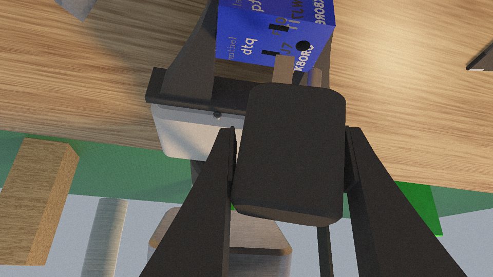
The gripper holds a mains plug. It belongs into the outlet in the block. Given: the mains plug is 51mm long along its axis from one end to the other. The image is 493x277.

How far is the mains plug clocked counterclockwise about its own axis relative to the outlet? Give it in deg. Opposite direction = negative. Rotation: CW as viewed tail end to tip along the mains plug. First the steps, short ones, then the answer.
Across its tip, its midline runs from (275, 67) to (321, 71)
Matched to the outlet, that would run from (275, 64) to (320, 74)
So it's rolled about 11° counterclockwise
Final answer: 11
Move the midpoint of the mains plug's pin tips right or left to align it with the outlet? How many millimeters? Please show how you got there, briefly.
Tip at (298, 69), outlet at (287, 43)
Gap along the axis ≈ 12.3 mm
Pushed straight in, it lands at (297, 43)
Its miss has a component of 10.0 px right
Scale that way ≈ 2.71 px/mm
Offset = 10.0 / 2.71 = 3.7 mm
Final answer: 3.7 mm left
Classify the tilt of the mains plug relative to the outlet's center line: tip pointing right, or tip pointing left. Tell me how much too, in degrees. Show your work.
Tip at (298, 69)
50 mm back along its center line: (282, 212)
If it were straight, that would be at (301, 212)
The difference has a component of 18.7 px left
At about 3.62 px/mm, that's 18.7 / 3.62 = 5.2 mm
Its tail end leans asin(5.2 / 50) = 6° that way, so its tip points right
Final answer: 6 degrees right
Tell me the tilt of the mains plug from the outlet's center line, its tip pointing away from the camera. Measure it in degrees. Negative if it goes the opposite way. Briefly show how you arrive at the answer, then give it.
Tip at (298, 69)
50 mm back along its center line: (282, 212)
If it were straight, that would be at (301, 212)
The difference has a component of 1.9 px away from the camera
At about 0.72 px/mm, that's 1.9 / 0.72 = 2.6 mm
Its tail end leans asin(2.6 / 50) = 3° that way, so its tip points towards the camera
Final answer: -3
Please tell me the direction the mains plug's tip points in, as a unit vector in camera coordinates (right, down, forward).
[0.16, -0.92, 0.37]
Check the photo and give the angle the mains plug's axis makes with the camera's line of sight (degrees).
53
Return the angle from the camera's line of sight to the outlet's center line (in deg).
44
